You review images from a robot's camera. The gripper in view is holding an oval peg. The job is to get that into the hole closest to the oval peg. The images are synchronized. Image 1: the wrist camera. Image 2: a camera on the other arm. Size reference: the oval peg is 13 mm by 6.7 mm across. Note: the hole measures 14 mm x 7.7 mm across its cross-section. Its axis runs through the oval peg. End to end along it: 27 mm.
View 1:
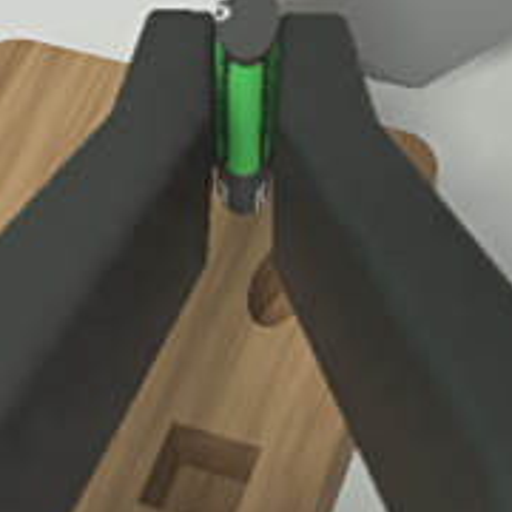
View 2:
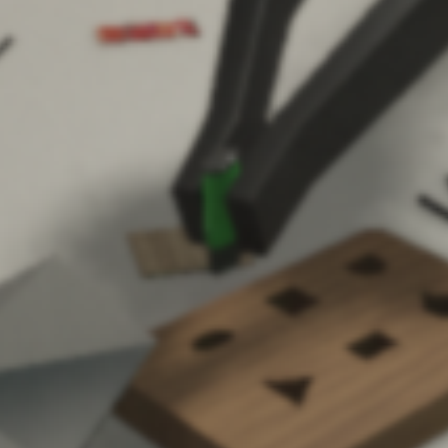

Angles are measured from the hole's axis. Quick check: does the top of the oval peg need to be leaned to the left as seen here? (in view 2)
No.
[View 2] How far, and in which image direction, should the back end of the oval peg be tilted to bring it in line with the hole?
5° to the right
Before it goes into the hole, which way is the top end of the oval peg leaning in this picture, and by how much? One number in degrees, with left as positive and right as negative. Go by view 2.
5°
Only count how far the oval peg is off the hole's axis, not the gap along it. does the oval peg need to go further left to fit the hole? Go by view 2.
yes
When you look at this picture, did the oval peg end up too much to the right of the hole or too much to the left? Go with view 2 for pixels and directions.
right
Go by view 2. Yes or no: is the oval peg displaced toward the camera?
Yes
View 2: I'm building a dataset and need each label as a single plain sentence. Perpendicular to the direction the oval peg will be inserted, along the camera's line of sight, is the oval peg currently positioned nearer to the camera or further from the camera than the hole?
It is positioned nearer to the camera.
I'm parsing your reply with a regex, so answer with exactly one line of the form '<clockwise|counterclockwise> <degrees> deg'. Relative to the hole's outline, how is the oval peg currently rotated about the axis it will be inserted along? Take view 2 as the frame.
counterclockwise 19 deg
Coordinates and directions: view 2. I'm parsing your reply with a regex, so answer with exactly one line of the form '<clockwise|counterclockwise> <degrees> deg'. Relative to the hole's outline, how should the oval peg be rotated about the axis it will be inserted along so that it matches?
clockwise 19 deg
